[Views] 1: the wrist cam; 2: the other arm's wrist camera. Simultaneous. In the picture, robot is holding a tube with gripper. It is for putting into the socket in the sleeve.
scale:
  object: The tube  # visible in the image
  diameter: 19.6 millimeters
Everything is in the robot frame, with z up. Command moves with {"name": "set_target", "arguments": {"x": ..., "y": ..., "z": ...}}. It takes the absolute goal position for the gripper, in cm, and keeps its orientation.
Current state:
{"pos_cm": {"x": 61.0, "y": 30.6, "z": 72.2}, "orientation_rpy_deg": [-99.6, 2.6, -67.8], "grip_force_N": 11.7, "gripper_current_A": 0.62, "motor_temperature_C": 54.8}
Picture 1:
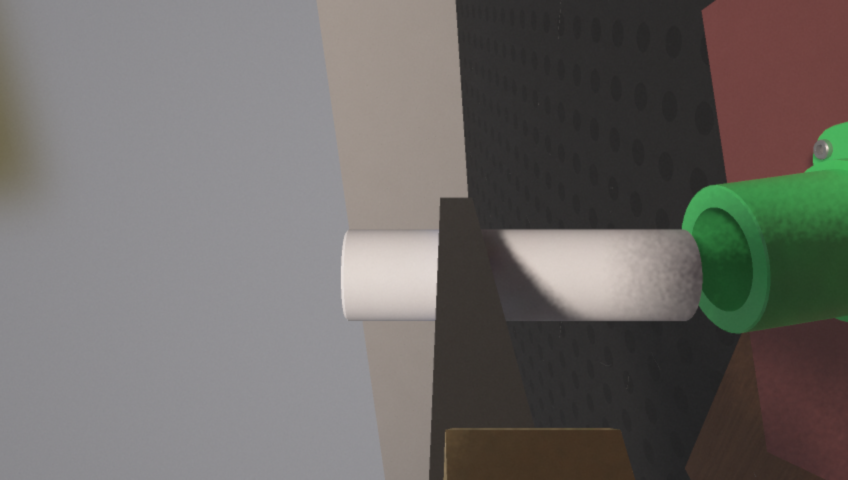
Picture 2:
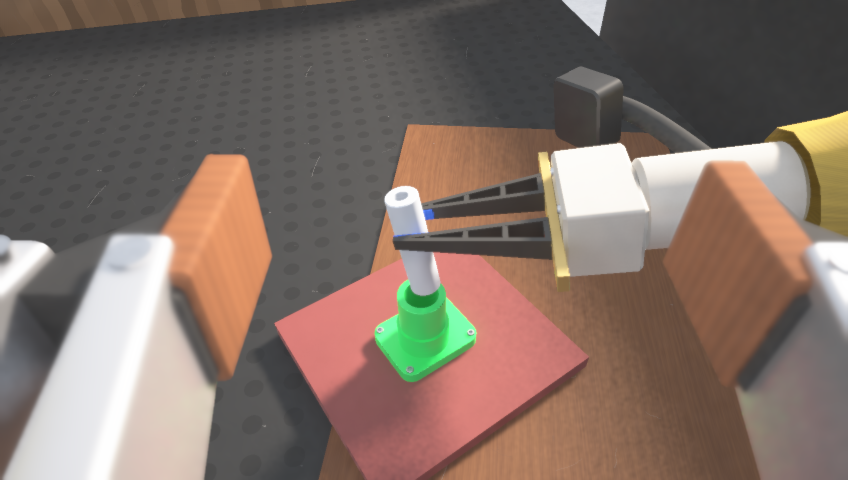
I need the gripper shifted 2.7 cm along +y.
{"name": "set_target", "arguments": {"x": 61.0, "y": 33.3, "z": 72.2}}
